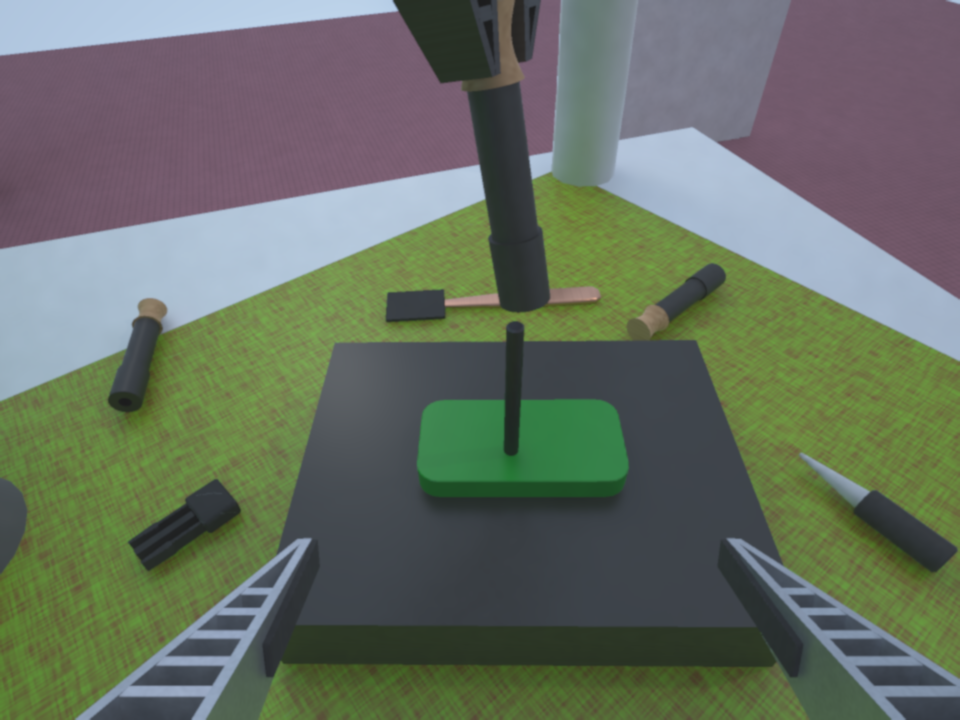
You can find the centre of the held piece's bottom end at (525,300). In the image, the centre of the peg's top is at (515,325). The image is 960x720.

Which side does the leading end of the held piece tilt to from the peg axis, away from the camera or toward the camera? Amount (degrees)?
Toward, 10°
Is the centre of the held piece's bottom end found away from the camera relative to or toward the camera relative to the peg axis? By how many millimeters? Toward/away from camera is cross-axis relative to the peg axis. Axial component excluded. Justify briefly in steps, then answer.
Leading end at (525,300), peg at (515,325)
Gap along the axis ≈ 9.1 mm
Pushed straight on, it lands at (524,321)
Its miss has a component of 4.6 px away from the camera
Scale that way ≈ 1.85 px/mm
Offset = 4.6 / 1.85 = 2.5 mm
Answer: Away, 2.5 mm
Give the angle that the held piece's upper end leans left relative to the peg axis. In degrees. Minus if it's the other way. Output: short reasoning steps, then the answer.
Leading end at (525,300)
50 mm back along its center line: (502,149)
If it were straight, that would be at (531,158)
The difference has a component of 30.1 px left
At about 3.5 px/mm, that's 30.1 / 3.5 = 8.6 mm
Its upper end leans asin(8.6 / 50) = 10° that way, so its leading end points right
Answer: +10
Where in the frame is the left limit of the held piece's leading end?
(499,303)
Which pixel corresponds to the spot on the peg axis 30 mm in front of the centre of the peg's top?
(518,251)
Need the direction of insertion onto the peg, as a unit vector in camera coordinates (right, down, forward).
[0.02, 0.72, 0.69]
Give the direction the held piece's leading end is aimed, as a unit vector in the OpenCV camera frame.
[0.18, 0.83, 0.53]
